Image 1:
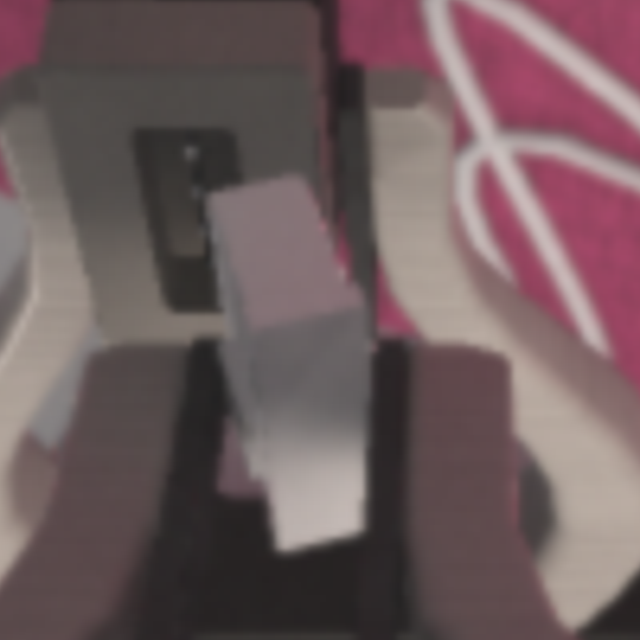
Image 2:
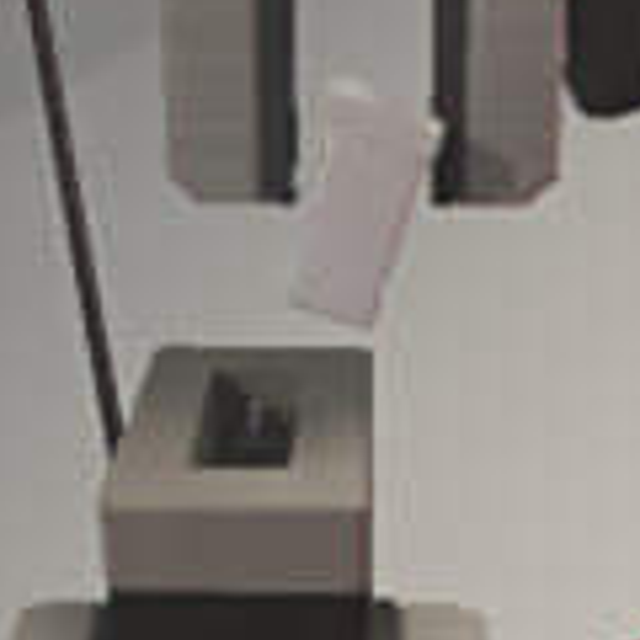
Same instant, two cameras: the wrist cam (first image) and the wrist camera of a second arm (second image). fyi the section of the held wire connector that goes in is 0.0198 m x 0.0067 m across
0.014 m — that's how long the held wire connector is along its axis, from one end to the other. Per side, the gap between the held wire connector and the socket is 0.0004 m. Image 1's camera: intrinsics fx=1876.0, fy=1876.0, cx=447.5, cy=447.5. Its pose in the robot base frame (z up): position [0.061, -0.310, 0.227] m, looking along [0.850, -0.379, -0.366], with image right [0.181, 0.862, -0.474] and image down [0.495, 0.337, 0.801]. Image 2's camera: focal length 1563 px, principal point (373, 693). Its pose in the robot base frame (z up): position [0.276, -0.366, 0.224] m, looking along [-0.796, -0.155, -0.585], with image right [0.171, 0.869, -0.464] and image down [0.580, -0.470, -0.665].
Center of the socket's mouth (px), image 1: (198, 226)
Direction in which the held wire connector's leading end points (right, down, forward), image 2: [-0.31, 0.86, 0.39]
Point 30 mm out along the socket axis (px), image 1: (159, 581)
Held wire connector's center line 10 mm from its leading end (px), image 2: (369, 157)
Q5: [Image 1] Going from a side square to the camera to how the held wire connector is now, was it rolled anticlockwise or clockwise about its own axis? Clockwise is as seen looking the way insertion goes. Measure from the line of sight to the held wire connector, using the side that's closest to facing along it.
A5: Clockwise
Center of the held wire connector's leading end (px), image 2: (327, 290)
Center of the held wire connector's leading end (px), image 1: (268, 290)
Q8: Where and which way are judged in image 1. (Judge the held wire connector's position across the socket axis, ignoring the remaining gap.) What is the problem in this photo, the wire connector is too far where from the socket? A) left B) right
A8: B
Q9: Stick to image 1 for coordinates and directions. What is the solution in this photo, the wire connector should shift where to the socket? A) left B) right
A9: A
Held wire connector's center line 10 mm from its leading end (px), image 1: (304, 390)
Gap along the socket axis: 9 mm
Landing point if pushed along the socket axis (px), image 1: (275, 196)
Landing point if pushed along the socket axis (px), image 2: (328, 399)
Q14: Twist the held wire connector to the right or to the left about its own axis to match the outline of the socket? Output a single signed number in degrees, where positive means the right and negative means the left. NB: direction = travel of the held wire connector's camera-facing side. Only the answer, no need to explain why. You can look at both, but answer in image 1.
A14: 0
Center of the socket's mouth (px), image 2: (249, 415)
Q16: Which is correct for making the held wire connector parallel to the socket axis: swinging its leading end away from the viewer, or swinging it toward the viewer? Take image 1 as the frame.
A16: Toward
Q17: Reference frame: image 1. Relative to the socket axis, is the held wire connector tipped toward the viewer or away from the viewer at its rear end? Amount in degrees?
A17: 10 deg toward
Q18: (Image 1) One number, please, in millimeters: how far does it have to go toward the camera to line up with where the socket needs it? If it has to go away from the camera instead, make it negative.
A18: -4 mm
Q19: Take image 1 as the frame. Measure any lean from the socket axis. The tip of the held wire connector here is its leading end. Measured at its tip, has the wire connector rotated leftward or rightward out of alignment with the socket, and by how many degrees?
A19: Leftward, 17°
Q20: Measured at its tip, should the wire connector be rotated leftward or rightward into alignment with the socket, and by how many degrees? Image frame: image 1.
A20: Rightward, 17°
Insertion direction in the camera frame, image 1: [0.01, -0.83, 0.56]
